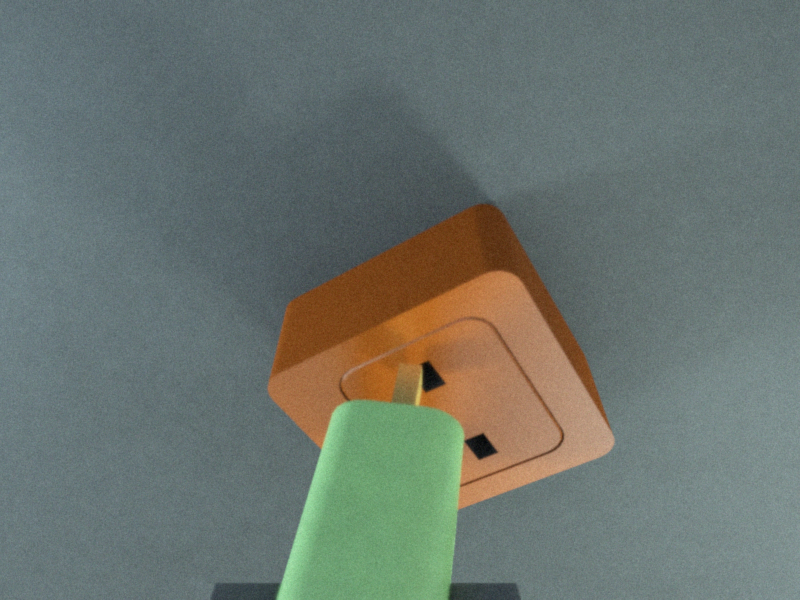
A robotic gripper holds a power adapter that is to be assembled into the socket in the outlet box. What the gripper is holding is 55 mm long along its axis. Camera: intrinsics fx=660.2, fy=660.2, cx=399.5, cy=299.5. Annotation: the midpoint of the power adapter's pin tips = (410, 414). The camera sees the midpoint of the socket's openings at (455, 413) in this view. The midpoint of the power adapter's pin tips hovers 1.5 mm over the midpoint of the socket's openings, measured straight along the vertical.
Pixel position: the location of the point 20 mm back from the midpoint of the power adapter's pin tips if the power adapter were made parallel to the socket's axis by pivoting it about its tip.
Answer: (412, 501)

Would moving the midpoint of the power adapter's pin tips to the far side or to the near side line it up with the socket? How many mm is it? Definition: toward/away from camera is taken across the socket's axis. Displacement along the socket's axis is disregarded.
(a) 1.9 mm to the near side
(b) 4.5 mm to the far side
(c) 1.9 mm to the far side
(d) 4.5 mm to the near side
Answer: c

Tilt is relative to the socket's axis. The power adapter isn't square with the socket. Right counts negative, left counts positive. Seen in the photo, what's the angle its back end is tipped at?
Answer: 9°

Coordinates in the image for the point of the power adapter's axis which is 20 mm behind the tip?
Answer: (394, 506)

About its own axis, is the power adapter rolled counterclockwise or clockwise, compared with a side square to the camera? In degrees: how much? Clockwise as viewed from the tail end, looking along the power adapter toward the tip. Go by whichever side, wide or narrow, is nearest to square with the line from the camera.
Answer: 6° counterclockwise

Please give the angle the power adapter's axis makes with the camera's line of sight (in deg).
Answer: 51

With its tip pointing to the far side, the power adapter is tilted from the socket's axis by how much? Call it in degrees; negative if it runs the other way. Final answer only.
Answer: -4

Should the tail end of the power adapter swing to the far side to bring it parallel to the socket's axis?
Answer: no

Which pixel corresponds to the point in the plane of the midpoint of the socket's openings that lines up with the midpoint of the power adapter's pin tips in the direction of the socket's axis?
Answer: (410, 408)

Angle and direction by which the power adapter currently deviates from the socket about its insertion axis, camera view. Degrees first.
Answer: 31° clockwise

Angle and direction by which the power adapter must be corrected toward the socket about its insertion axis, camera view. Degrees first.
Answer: 31° counterclockwise
